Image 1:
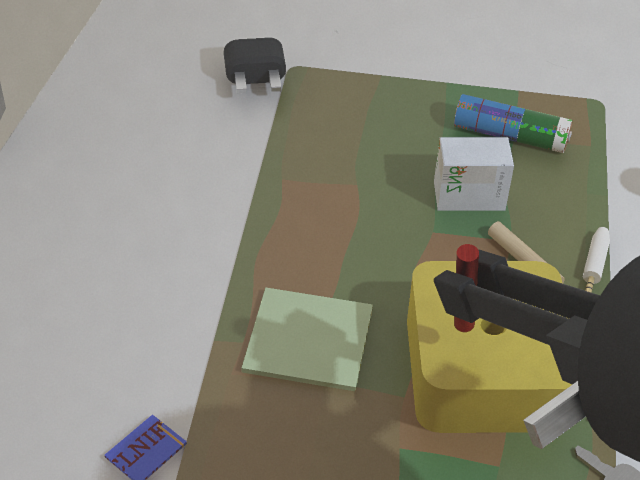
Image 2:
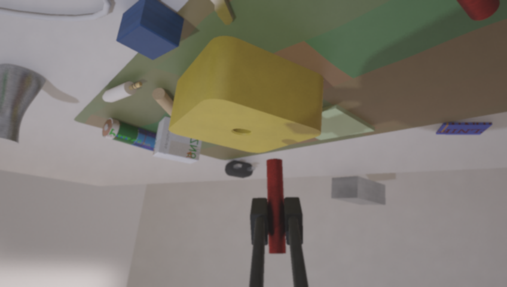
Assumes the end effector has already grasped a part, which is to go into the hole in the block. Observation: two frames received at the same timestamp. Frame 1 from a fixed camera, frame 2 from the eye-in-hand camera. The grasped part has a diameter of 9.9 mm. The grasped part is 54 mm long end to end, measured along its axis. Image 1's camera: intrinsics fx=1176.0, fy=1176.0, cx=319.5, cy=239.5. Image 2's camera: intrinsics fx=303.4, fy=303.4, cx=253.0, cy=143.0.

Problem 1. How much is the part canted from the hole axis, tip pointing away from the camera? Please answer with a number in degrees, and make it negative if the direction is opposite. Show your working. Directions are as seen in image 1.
If it were straight, the part would be seen about 40° from end-on
It's seen about 35° from end-on
Its tail end leans 40 - 35 = 5° nearer to the camera, so its tip points further from the camera
So: +5
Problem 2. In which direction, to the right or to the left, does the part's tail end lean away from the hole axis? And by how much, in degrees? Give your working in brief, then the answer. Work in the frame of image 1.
Tip at [464, 323]
50 mm back along its center line: [467, 258]
If it were straight, that would be at [476, 252]
The difference has a component of 8.0 px to the left
At about 2.26 px/mm, that's 8.0 / 2.26 = 3.5 mm
Its tail end leans asin(3.5 / 50) = 4° that way, so its tip points to the right
So: left, 4°
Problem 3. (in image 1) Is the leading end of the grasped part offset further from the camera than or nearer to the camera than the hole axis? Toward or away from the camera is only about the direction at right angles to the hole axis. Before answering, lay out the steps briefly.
Image 1: tip at [464, 323], hole at [493, 324]
Image 2: tip at [274, 160], hole at [241, 132]
Let g be the gap along the axis, d the offset away from image 1's camera, and s the offset to the right in image 1
s ≈ -13.6 mm
In image 1 it looks -2.6 mm out along the axis: 0.65 g + 0.76 d + 0.01 s = -2.6
In image 2 it looks 15.0 mm out along the axis: 0.95 g + 0.22 d - 0.2 s = 15.0
Solving: g = 17.1 mm, d = -17.8 mm
So: nearer
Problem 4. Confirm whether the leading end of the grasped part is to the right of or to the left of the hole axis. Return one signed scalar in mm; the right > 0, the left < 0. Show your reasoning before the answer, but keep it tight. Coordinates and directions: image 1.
Tip at [464, 323], hole at [493, 324]
Gap along the axis ≈ 17.1 mm
Pushed straight in, it lands at [460, 346]
Its miss has a component of 27.9 px to the left
Scale that way ≈ 2.05 px/mm
Offset = 27.9 / 2.05 = 13.6 mm
So: -13.6
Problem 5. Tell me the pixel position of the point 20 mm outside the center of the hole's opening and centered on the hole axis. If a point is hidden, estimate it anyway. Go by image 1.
[498, 297]
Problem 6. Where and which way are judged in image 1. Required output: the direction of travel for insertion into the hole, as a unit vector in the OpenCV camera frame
[-0.02, 0.69, 0.72]
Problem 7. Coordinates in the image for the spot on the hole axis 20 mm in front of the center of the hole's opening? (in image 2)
[238, 162]
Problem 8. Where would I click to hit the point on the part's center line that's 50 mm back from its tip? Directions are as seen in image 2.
[277, 245]
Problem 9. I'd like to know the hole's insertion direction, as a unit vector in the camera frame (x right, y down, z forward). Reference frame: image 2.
[0.10, -0.96, 0.27]
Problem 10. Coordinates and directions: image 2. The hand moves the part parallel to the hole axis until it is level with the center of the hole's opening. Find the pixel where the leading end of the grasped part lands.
[276, 134]
